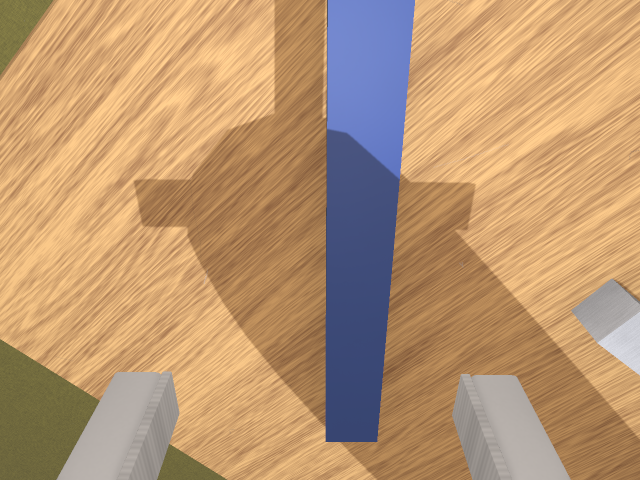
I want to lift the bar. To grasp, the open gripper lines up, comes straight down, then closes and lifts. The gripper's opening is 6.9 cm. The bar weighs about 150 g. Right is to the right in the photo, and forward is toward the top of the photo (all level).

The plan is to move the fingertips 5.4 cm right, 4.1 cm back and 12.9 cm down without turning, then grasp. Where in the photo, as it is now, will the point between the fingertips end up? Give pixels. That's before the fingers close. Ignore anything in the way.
(418, 264)

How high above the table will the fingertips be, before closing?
0.6 cm

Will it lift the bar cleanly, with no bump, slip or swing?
No.
